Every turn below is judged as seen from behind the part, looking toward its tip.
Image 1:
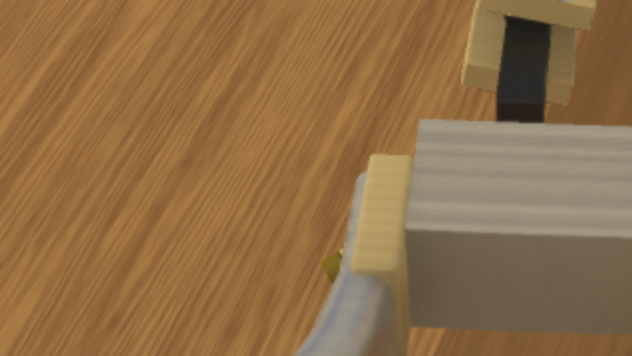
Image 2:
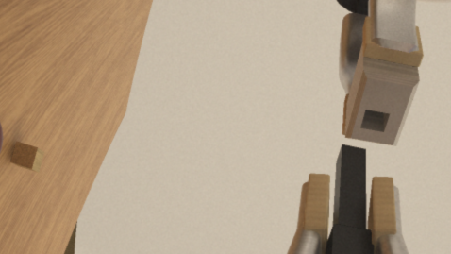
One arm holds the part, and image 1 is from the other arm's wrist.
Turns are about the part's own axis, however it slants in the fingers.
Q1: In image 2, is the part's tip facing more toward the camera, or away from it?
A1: Away
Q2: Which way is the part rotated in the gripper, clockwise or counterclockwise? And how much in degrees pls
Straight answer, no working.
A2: Clockwise, 11.6 deg
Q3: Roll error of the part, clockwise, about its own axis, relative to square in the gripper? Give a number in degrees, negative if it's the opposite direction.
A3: 11.6
